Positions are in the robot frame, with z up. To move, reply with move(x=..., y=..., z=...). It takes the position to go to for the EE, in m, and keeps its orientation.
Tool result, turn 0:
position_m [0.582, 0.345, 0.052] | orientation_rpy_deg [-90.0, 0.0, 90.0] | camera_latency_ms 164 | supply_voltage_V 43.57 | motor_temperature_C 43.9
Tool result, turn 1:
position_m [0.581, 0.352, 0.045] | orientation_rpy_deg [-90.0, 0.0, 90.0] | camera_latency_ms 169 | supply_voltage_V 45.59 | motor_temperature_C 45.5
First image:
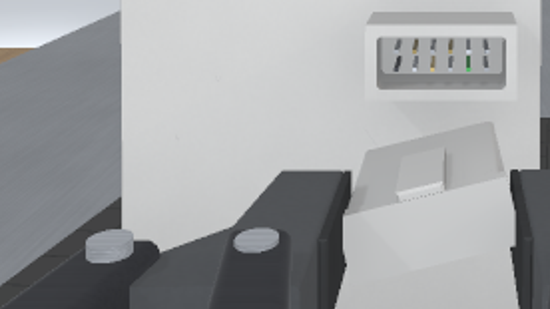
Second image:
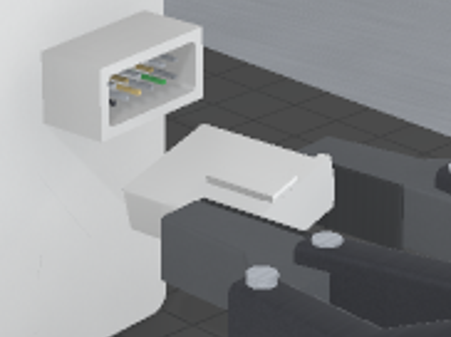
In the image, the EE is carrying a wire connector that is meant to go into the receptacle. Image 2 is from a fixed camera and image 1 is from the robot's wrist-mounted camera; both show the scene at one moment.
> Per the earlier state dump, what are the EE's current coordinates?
[0.581, 0.352, 0.045]
